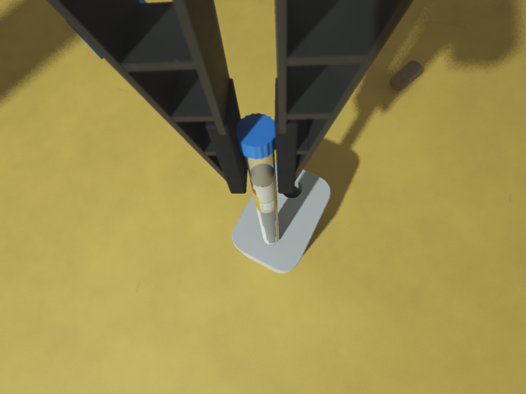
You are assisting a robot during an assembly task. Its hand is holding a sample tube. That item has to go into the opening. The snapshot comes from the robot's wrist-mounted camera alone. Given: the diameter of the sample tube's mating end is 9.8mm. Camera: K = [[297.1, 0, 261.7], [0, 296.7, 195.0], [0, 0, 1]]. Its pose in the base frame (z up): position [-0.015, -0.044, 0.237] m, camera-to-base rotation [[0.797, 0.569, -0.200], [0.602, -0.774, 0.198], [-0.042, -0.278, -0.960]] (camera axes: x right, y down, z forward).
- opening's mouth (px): [291, 188]
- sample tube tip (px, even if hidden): [271, 237]
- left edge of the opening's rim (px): [281, 188]
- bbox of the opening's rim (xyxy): [281, 178, 302, 198]
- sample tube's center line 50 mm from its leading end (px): [266, 204]
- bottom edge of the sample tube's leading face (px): [271, 244]
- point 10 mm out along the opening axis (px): [292, 183]
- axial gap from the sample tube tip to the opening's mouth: 1.8 mm
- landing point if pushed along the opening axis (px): [271, 237]
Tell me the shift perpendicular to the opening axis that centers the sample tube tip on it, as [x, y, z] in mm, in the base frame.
[-8.3, 33.3, 0.0]
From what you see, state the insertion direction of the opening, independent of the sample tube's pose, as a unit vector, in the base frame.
[0.00, 0.00, -1.00]
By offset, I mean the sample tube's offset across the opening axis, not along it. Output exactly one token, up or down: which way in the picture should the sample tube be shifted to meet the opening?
up
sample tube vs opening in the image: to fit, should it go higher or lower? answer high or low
high
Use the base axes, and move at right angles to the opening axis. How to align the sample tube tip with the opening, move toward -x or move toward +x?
-x
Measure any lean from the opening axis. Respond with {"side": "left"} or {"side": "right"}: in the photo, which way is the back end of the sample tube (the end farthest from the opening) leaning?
{"side": "left"}
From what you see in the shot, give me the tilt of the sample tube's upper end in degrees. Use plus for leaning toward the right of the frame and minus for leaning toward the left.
-2°
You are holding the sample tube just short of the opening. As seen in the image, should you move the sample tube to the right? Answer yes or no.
Yes
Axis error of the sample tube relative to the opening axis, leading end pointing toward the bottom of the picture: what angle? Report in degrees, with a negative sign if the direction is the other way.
9
